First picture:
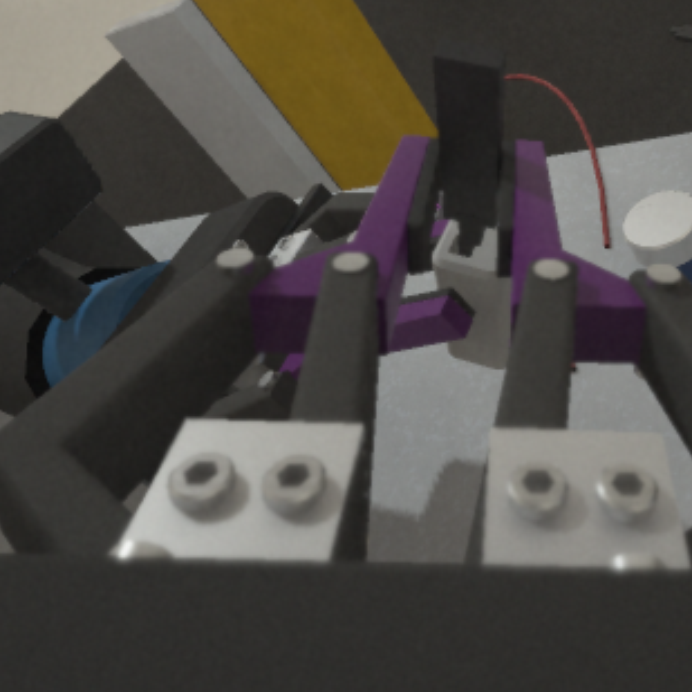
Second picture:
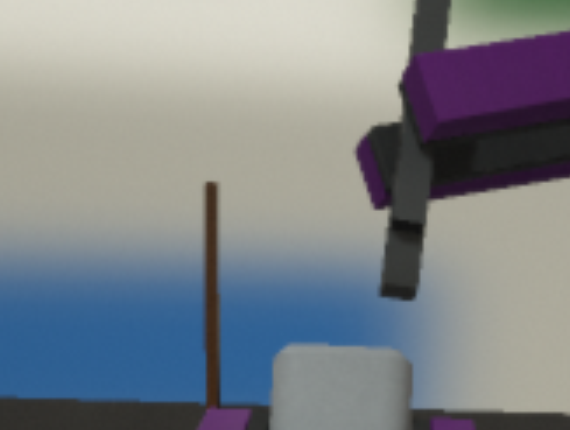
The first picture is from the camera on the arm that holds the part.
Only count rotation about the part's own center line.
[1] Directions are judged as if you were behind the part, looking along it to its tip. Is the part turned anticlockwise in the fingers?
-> No
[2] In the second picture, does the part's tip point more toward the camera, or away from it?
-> Toward
